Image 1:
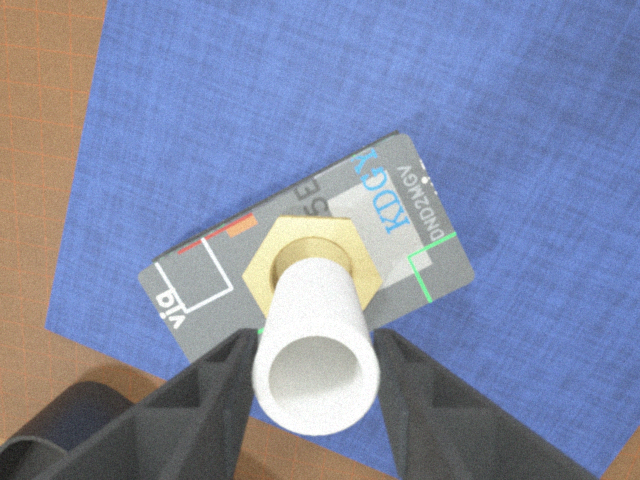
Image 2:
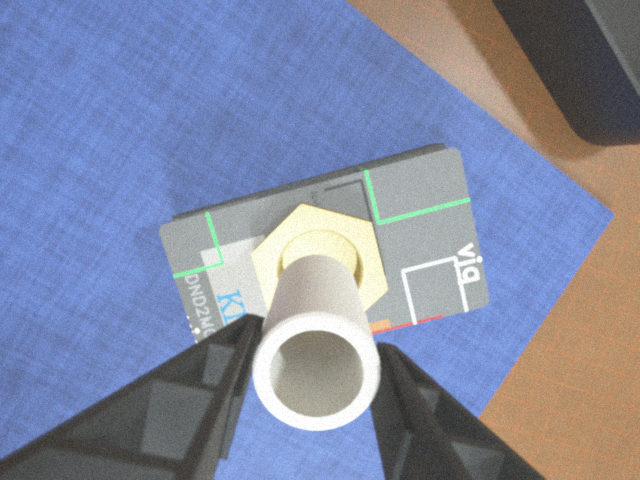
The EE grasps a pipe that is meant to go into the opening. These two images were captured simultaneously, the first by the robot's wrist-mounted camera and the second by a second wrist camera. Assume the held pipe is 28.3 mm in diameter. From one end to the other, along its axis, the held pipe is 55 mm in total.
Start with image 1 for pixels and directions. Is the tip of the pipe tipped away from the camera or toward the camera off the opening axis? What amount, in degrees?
0°
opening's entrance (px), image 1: (312, 279)
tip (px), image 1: (315, 297)
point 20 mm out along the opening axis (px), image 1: (312, 295)
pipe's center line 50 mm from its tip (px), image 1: (315, 369)
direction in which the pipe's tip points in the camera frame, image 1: [0.00, -0.18, 0.98]
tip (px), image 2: (316, 293)
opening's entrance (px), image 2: (320, 272)
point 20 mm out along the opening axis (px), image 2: (320, 287)
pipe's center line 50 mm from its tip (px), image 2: (316, 364)
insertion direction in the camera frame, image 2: [0.00, -0.18, 0.98]
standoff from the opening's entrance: 25.3 mm
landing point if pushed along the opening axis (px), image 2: (316, 273)
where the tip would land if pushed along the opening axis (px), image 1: (315, 276)
